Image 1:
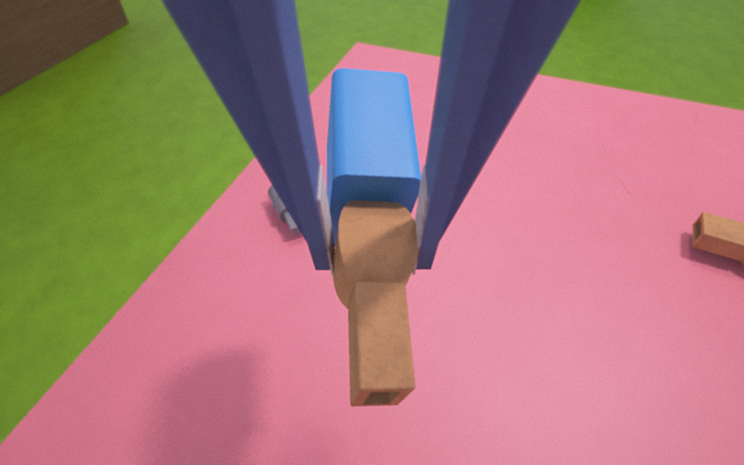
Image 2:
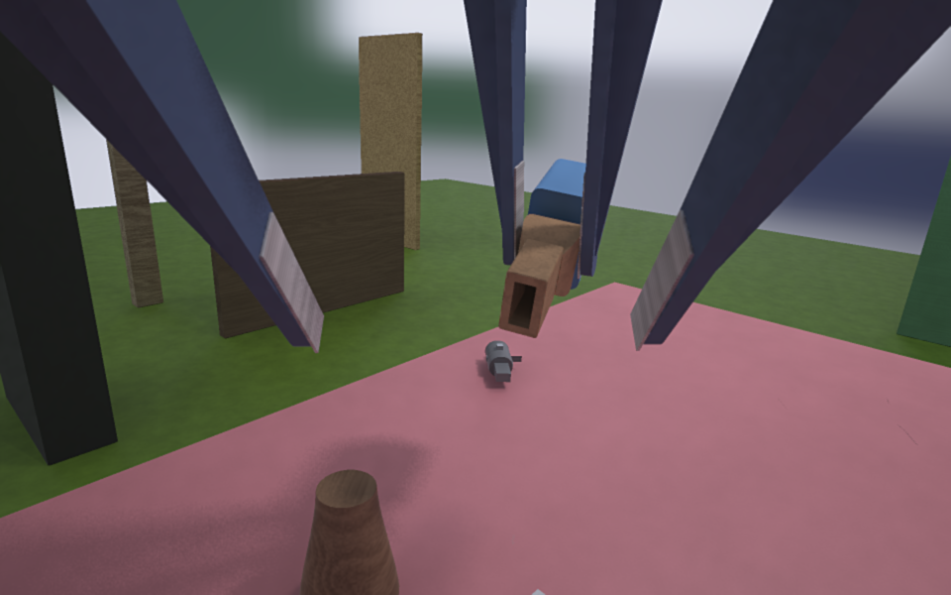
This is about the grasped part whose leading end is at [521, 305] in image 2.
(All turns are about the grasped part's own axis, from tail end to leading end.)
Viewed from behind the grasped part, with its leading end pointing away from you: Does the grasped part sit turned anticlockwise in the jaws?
Yes
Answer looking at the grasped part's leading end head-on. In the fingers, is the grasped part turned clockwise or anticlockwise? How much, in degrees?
8° clockwise
